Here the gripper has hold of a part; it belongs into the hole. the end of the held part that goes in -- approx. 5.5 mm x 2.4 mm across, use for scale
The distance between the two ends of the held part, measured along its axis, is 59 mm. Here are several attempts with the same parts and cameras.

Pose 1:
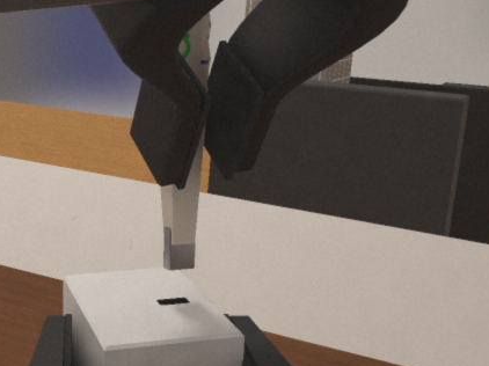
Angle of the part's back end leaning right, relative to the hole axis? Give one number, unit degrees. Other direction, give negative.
-1
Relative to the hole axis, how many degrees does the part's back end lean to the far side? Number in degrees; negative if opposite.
7
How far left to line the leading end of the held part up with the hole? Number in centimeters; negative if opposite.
0.09
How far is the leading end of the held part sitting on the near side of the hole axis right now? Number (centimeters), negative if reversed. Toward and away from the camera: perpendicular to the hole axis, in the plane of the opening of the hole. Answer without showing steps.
-0.15
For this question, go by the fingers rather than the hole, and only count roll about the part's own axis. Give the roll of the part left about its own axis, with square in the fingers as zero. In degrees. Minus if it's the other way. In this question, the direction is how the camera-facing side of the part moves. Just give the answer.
-1
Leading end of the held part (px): (179, 268)
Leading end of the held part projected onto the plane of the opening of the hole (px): (178, 298)

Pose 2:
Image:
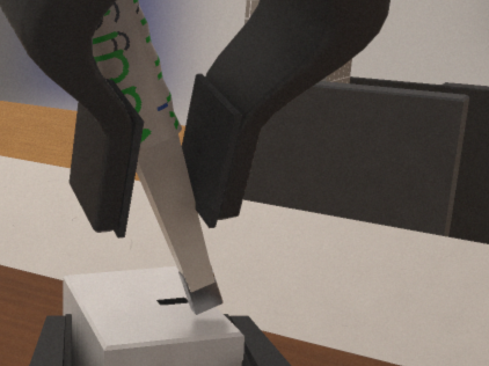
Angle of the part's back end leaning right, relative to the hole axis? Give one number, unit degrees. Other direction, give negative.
-18
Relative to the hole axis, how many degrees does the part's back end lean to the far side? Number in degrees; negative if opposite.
-8
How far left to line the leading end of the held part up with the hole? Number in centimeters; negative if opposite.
0.61
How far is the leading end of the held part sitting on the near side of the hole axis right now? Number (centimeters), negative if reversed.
0.68
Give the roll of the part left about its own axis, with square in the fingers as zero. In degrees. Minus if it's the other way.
7
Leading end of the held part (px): (207, 306)
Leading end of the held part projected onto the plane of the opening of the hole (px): (206, 318)

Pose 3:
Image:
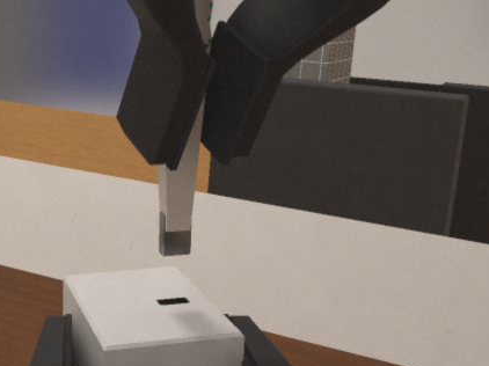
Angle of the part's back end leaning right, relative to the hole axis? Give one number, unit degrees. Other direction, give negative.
0
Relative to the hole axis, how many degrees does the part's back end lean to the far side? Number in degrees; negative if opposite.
0
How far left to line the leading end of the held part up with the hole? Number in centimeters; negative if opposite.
0.00
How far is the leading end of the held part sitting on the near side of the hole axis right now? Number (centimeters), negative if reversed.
0.00
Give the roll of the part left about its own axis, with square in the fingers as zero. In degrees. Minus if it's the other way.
15
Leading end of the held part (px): (174, 253)
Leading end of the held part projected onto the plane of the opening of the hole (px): (173, 301)
